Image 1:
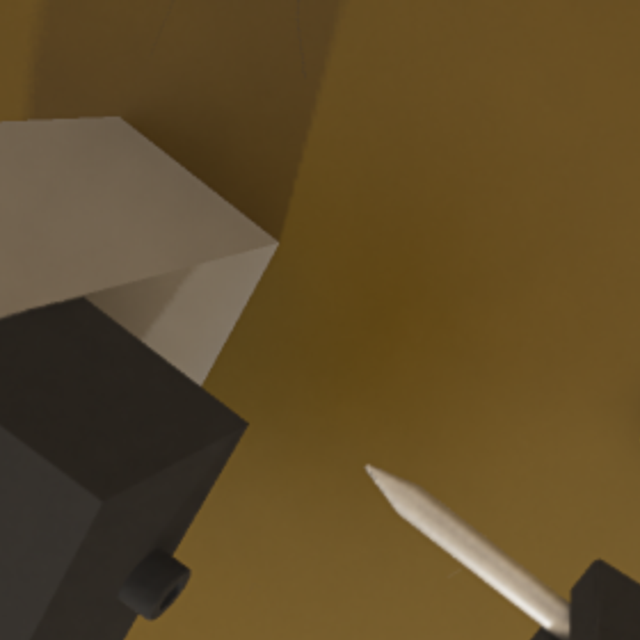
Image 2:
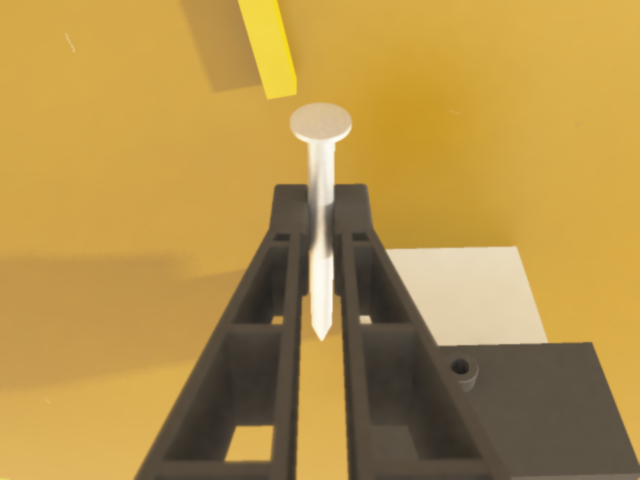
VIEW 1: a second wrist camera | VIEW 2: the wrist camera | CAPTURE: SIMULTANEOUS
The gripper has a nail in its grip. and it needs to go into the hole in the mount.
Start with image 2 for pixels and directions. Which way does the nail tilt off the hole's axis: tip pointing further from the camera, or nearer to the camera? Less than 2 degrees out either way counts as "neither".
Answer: neither

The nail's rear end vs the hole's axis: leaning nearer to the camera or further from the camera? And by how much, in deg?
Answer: 1 degree nearer

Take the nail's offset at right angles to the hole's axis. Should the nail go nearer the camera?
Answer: No

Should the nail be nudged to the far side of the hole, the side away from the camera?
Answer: Yes
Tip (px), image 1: x=366, y=466
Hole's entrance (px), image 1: x=171, y=596
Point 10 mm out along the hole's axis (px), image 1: x=217, y=630
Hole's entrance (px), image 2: x=459, y=366
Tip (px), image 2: x=321, y=339
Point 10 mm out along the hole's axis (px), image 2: x=464, y=348
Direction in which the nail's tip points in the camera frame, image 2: [0.00, 0.69, 0.73]
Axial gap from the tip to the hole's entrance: 16.2 mm
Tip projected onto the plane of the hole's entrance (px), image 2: x=321, y=369
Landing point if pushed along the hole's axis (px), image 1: x=285, y=403
